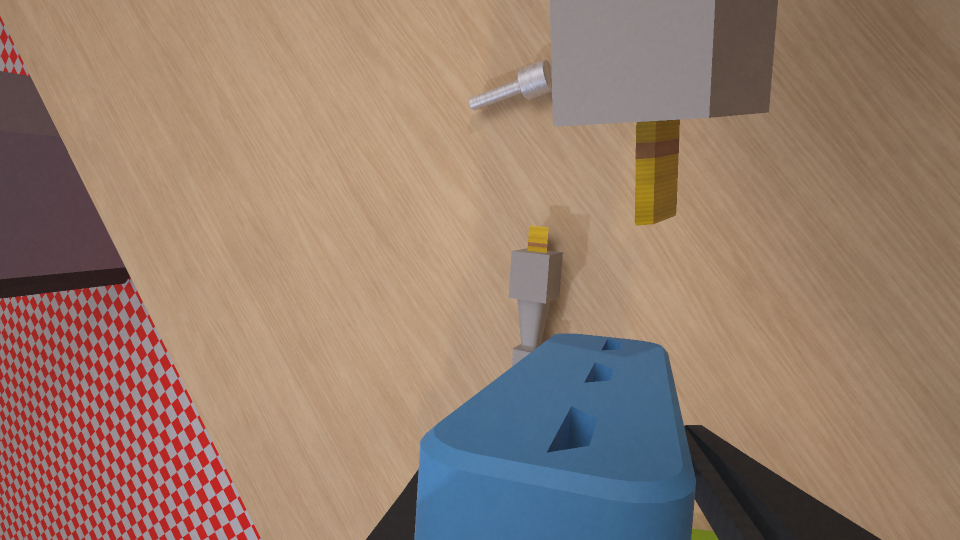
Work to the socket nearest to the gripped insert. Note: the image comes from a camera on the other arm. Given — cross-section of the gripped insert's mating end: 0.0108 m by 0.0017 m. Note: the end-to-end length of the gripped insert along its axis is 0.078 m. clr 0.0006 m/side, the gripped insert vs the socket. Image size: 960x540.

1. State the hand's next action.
Tilt the gripped insert's rear end 3 degrees right and 15 degrees away from the camera, pivoting on its tip. Turn it 25 degrees counterclockwise, as seen from its rear end. Shift the gripped insert 6.0 mm left and 3.9 mm towards the camera. Then slide it straight in.
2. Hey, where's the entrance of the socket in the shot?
[601, 372]
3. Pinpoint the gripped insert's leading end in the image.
[659, 219]
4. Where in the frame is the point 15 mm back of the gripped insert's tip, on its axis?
[662, 104]
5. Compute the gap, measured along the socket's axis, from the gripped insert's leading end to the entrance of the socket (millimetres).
21.2
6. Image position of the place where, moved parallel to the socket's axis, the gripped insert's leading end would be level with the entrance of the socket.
[646, 372]
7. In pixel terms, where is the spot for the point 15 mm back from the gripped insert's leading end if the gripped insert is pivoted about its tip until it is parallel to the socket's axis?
[668, 108]
